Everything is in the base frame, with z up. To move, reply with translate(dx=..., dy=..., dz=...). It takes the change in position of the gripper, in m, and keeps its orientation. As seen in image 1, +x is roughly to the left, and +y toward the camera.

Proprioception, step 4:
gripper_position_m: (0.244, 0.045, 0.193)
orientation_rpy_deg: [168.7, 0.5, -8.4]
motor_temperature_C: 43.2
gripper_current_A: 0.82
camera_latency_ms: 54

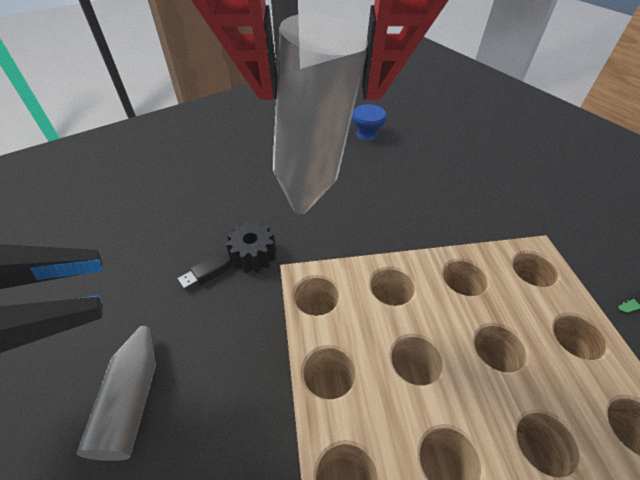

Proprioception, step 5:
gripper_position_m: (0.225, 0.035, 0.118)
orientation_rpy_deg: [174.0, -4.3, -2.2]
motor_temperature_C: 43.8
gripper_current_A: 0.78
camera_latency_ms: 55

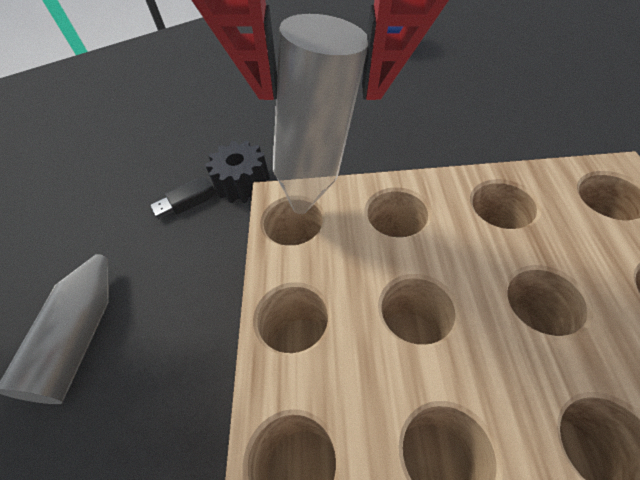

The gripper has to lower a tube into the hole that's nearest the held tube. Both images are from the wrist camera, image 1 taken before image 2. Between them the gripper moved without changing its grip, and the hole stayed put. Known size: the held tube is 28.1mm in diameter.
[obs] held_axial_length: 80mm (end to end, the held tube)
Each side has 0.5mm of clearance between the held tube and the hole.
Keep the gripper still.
translate(dx=0.000, dy=0.000, dz=0.000)
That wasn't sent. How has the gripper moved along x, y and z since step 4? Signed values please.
(-0.019, -0.010, -0.075)
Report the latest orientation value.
[174.0, -4.3, -2.2]
